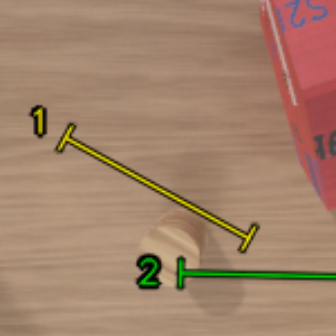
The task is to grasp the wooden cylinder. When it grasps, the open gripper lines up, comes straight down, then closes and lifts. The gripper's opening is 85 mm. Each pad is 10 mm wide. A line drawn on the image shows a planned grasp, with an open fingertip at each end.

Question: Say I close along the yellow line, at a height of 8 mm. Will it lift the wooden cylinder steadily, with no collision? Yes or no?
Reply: No
